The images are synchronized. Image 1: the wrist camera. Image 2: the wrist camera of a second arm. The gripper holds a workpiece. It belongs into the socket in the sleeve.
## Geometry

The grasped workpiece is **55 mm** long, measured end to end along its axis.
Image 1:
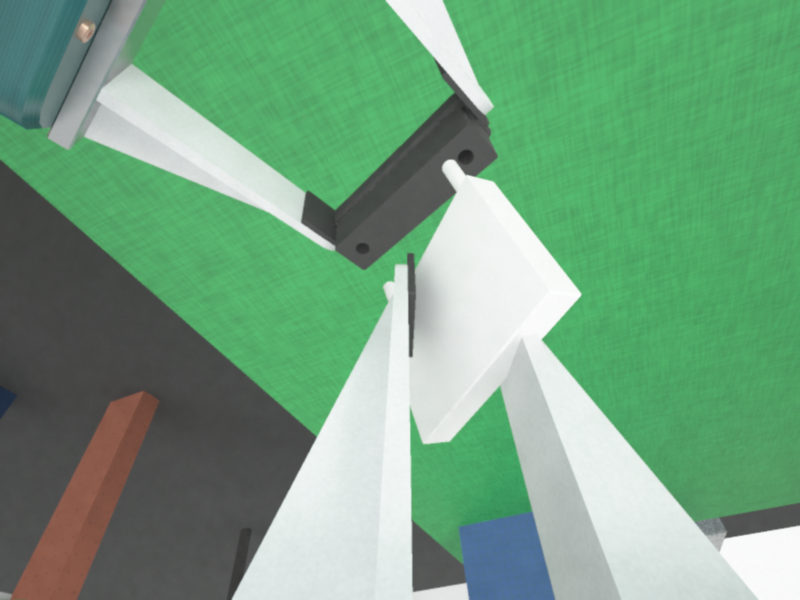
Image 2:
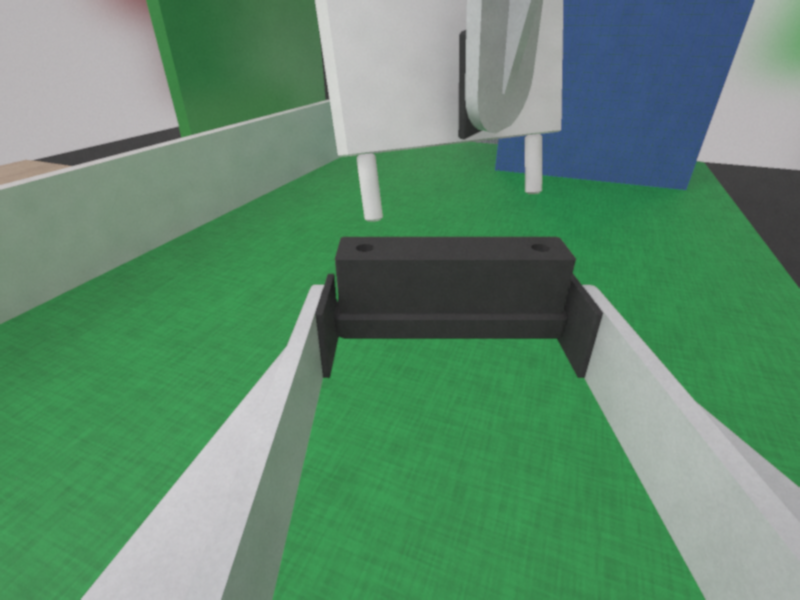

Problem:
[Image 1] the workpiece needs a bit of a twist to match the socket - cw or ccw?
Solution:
cw
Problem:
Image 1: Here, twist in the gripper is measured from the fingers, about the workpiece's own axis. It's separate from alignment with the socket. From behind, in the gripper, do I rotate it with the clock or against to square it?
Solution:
against
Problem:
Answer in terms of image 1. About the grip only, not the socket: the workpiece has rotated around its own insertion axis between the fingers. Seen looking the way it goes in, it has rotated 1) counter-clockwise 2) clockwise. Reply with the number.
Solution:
2
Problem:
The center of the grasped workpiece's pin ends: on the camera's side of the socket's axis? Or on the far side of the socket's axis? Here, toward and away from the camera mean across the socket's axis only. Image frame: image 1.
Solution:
Far side
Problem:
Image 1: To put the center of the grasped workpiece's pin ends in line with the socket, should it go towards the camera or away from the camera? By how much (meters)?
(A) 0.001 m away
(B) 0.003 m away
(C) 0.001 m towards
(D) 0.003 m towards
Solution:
D
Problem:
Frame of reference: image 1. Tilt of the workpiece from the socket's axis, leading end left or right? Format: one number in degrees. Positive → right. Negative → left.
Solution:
-12
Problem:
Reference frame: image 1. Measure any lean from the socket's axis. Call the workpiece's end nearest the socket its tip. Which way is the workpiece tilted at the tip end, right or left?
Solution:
Left
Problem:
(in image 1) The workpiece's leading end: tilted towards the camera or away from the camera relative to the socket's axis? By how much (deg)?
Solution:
6 deg towards
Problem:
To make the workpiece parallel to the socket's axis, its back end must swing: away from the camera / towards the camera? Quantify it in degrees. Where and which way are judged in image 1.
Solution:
6 deg towards
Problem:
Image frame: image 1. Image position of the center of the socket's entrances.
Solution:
x=410, y=206
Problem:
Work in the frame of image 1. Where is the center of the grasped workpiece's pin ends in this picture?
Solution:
x=415, y=231
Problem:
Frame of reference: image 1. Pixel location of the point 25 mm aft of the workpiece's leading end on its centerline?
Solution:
x=443, y=287
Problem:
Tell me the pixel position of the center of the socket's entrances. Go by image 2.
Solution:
x=452, y=247
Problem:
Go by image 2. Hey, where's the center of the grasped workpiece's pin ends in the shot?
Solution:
x=459, y=205
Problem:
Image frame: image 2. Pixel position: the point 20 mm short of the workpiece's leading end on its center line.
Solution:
x=454, y=120
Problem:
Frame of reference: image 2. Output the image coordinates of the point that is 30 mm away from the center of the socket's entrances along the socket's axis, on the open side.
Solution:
x=461, y=125
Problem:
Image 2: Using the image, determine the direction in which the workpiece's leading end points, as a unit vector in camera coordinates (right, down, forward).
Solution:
[0.11, 0.94, 0.33]
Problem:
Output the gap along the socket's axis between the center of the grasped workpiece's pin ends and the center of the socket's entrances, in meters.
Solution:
0.010
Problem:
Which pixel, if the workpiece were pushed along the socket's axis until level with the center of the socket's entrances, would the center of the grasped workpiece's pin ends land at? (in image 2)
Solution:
x=456, y=243
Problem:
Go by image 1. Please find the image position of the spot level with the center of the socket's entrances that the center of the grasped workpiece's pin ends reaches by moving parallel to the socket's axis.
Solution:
x=412, y=213
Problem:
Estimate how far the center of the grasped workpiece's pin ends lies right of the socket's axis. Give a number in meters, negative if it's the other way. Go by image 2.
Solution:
0.001
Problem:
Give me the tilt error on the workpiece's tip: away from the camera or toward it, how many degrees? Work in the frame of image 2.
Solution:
Toward the camera, 12°
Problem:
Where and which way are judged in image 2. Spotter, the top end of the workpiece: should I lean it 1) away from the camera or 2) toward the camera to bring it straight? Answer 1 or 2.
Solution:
2
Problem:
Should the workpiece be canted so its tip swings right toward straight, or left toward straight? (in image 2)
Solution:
Left
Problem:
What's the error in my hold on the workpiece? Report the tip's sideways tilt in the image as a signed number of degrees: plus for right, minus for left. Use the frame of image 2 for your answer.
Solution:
8°
